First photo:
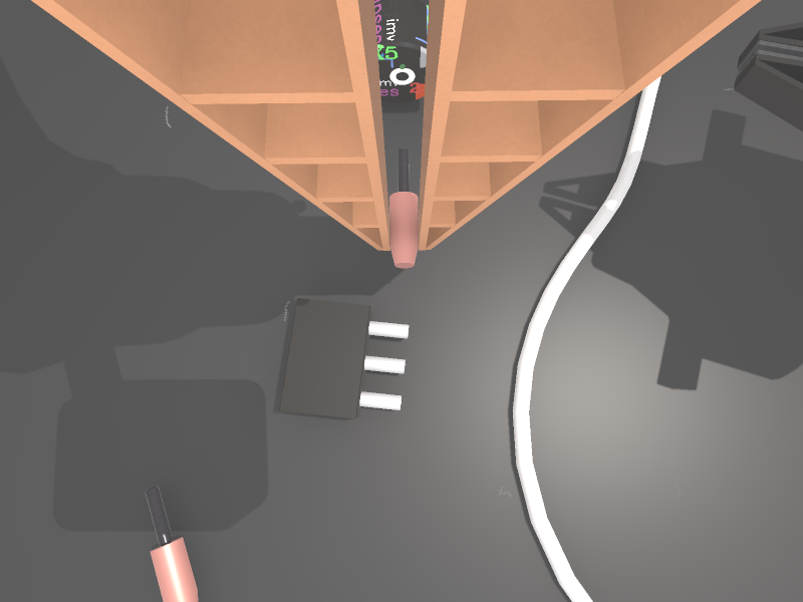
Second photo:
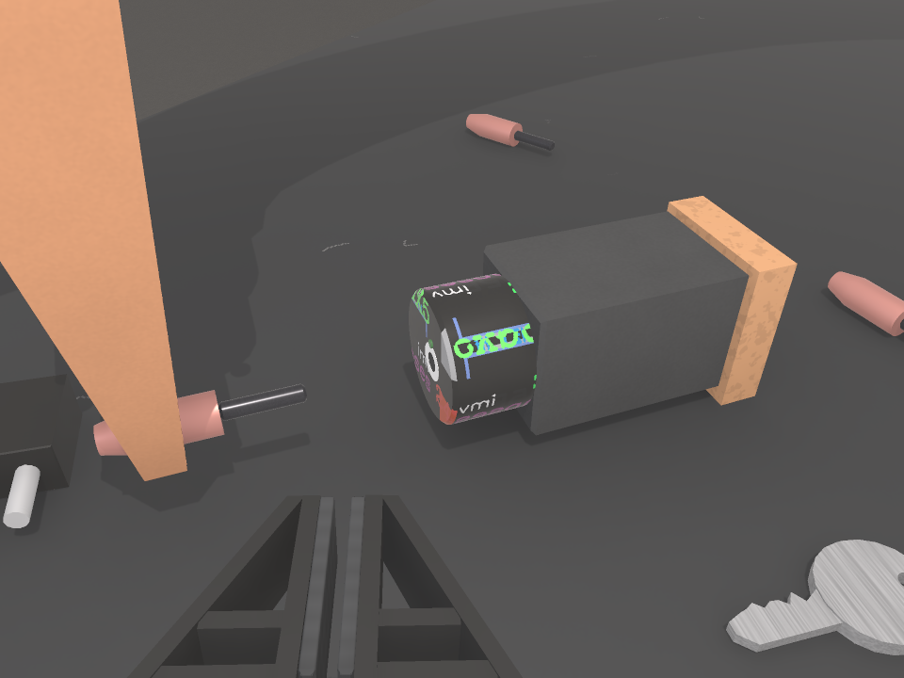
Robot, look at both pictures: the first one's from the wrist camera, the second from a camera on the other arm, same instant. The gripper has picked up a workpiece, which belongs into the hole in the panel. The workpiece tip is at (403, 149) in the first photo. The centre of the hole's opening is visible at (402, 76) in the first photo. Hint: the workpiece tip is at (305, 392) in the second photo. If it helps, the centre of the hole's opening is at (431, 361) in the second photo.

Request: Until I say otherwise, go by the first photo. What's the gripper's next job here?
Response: It's lined up and straight, so slide it straight in.
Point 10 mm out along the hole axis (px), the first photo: (402, 101)
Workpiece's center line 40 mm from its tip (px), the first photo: (404, 260)
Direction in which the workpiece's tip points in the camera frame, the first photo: [-0.01, -0.97, 0.24]
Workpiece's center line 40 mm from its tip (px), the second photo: (106, 438)
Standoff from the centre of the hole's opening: 28.6 mm
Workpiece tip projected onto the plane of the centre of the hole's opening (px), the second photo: (431, 363)
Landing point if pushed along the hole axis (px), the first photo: (402, 77)
